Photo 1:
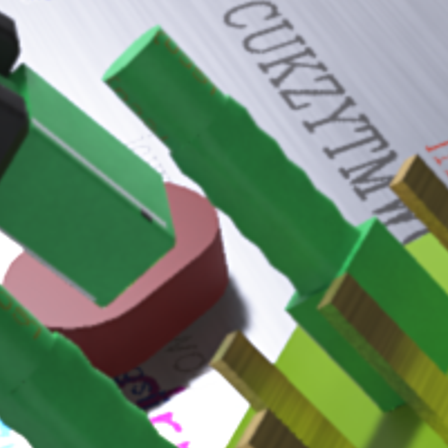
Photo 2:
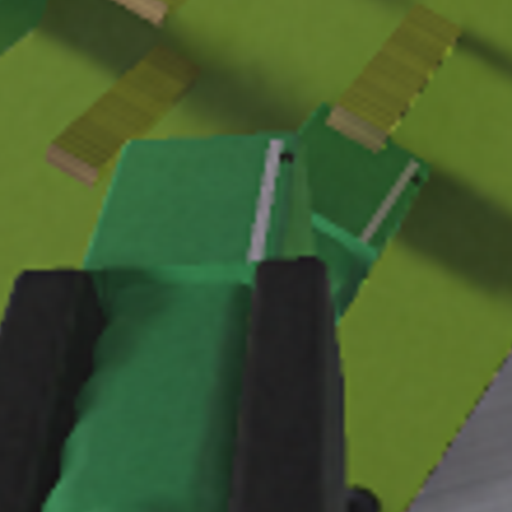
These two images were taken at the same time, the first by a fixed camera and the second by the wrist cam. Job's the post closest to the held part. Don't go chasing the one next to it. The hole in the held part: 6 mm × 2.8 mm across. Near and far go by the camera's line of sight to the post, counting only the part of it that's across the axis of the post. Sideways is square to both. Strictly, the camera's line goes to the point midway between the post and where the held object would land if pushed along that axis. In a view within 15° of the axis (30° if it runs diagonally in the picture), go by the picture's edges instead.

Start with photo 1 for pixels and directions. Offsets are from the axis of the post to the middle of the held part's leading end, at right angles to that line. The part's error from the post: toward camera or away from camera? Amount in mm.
Away from camera, 2 mm.
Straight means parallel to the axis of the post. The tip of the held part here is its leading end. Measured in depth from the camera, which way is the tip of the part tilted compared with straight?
Away from the camera
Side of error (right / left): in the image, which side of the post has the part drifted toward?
Right
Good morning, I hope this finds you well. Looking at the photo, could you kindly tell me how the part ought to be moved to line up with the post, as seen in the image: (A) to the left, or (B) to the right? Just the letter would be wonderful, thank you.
A
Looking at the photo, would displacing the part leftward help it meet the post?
Yes
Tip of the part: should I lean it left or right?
Left.
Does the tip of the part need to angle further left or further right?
Further left
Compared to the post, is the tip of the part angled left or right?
Right.
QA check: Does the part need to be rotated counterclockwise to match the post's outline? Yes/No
No
